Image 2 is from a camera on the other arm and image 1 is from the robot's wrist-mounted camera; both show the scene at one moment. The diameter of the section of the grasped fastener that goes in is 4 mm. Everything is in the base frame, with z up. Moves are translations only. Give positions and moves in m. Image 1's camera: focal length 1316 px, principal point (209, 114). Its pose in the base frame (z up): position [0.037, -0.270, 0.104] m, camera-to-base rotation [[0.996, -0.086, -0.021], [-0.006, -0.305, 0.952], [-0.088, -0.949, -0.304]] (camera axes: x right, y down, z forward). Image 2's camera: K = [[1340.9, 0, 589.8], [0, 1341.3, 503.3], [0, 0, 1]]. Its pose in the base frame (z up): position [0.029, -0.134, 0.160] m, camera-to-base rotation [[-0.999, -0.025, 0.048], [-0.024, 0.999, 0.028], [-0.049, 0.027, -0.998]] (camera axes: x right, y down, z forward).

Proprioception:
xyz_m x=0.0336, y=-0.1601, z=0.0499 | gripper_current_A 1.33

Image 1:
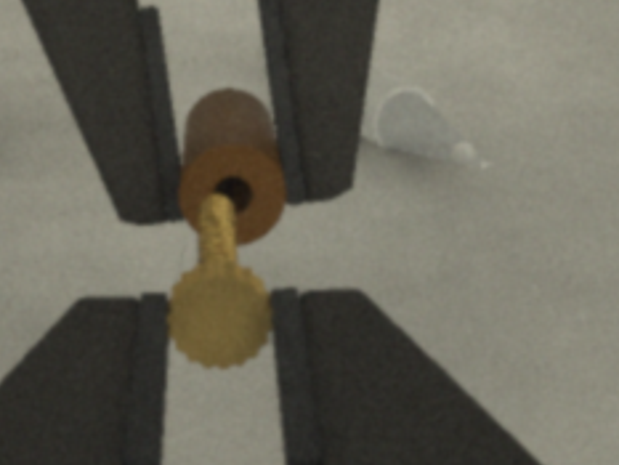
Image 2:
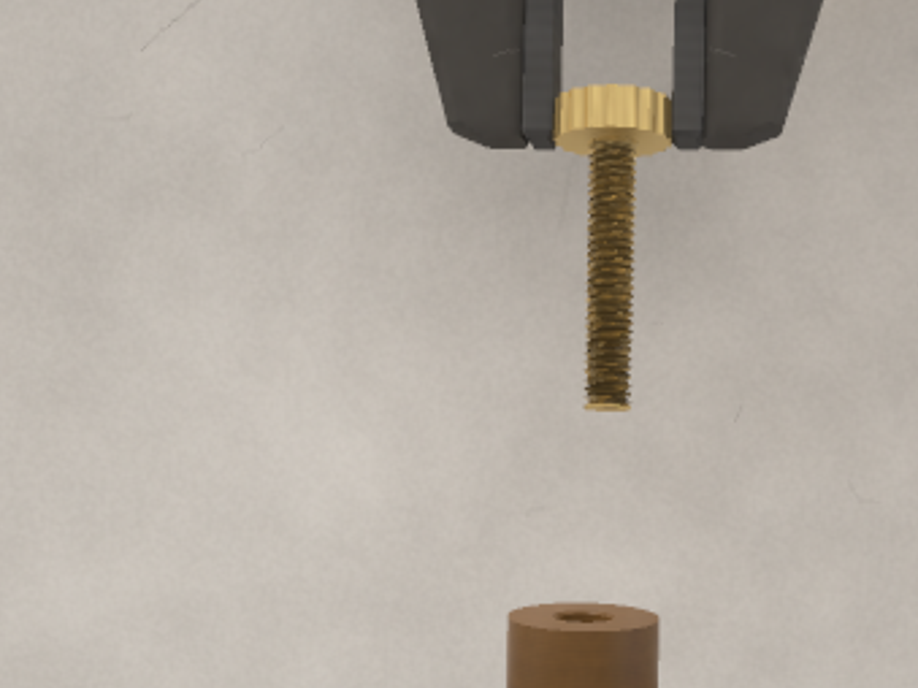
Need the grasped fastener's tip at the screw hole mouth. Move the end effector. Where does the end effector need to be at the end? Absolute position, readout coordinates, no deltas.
x=0.0354, y=-0.1428, z=0.0446
